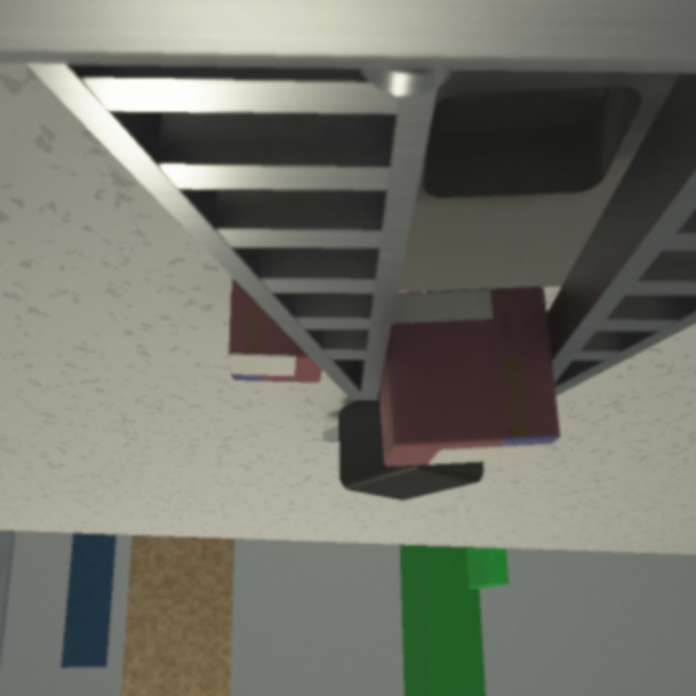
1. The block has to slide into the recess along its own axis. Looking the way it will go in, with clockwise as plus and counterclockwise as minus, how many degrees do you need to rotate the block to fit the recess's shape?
-4°

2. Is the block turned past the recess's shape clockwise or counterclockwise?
clockwise

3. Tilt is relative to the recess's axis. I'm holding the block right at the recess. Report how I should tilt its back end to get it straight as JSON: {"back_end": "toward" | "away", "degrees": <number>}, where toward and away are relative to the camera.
{"back_end": "toward", "degrees": 6}

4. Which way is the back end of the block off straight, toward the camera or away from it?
Away from the camera, by 6°.

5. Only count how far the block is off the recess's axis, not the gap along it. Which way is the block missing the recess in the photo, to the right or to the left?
It's missing it to the left.

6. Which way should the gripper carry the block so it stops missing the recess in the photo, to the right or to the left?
It should carry it to the right.

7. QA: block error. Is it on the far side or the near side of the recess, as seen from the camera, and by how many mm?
Far side, 9.4 mm
